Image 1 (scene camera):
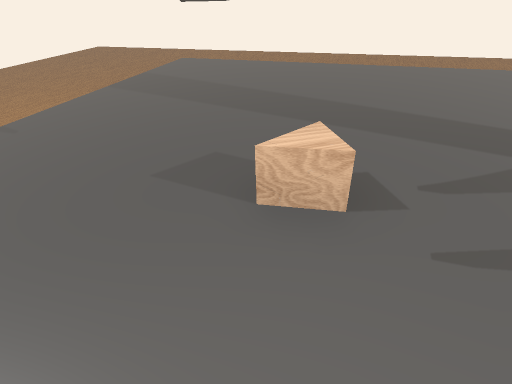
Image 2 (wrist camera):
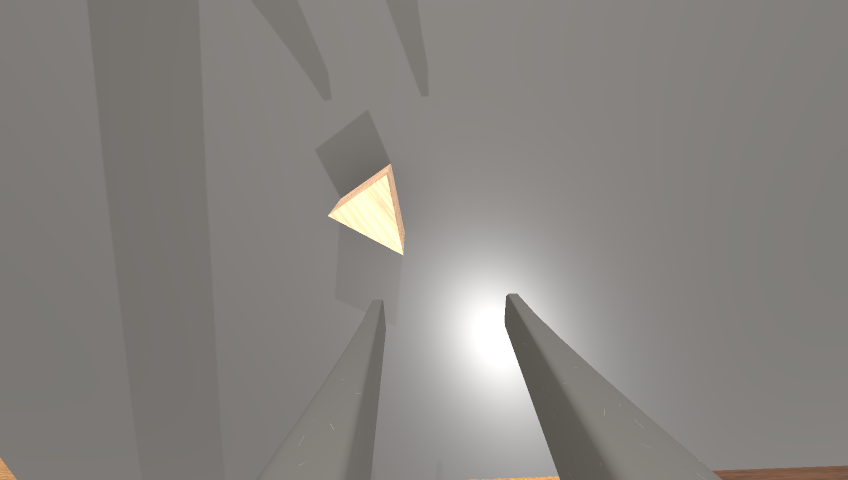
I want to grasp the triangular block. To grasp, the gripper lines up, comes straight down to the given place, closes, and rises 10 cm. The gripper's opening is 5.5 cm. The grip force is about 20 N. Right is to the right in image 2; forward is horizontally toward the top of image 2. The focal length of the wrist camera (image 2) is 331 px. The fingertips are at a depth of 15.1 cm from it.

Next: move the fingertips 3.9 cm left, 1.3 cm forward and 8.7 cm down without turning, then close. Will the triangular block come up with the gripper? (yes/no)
yes

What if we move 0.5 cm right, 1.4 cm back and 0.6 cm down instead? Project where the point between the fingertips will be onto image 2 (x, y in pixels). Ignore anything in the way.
[452, 327]

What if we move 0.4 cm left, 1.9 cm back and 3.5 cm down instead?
[432, 304]

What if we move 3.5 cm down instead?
[439, 274]

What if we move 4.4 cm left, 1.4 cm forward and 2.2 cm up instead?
[334, 316]

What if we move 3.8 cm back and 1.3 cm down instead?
[441, 357]

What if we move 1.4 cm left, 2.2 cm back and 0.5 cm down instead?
[415, 343]

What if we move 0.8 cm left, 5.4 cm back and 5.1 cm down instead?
[424, 335]

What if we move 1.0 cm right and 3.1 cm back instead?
[464, 363]
